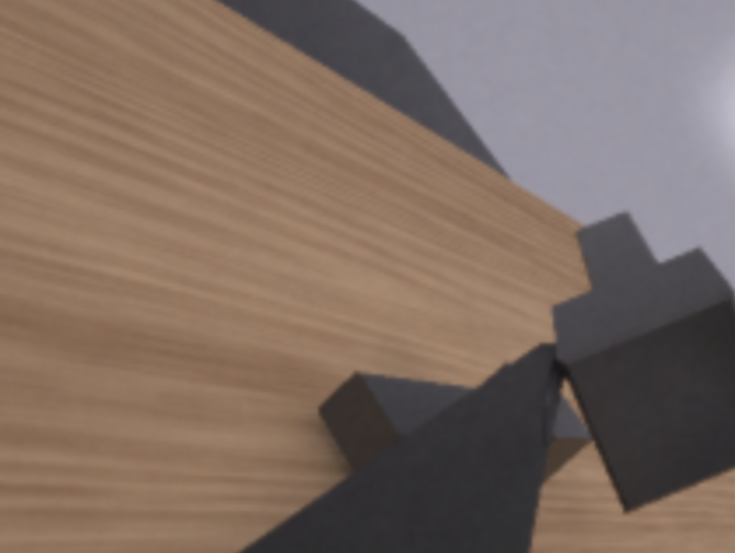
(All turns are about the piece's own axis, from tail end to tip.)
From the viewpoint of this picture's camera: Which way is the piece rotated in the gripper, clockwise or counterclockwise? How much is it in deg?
Counterclockwise, 20 deg
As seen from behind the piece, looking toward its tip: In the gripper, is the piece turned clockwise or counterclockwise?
Counterclockwise
